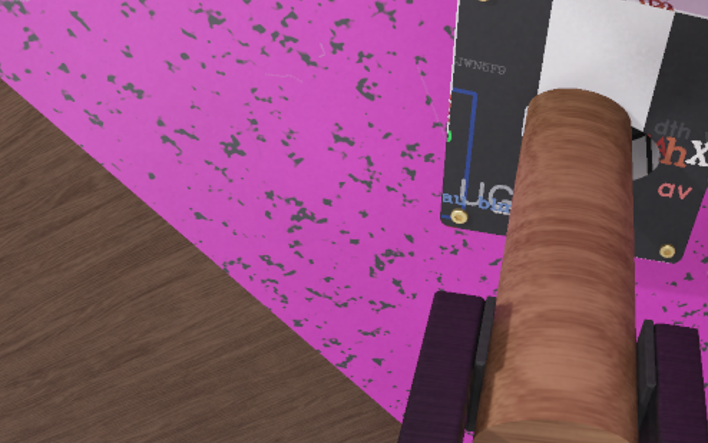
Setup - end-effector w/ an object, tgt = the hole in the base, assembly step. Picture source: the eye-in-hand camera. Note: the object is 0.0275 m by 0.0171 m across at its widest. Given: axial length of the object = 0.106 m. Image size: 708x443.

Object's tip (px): (579, 118)
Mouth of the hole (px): (606, 151)
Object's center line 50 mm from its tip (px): (571, 239)
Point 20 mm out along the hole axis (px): (605, 194)
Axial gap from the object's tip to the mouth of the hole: 1.3 mm
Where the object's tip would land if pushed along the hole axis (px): (580, 115)
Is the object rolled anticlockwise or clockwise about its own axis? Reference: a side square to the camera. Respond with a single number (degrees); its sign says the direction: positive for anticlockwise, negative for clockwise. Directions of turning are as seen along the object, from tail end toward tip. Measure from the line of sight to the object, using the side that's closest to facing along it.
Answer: -7
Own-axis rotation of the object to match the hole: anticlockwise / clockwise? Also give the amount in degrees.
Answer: 0°
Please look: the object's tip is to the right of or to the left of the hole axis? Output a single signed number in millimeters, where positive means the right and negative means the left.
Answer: -7.3
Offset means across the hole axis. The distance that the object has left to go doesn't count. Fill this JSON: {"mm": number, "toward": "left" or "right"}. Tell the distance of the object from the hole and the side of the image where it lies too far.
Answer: {"mm": 7.3, "toward": "left"}
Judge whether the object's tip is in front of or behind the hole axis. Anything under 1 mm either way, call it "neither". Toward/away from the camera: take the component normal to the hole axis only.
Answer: In front
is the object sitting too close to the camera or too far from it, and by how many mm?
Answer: too close to the camera, 10.5 mm
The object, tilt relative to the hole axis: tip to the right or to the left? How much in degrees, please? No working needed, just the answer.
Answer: 0°
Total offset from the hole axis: 12.8 mm
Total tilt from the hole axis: 0°
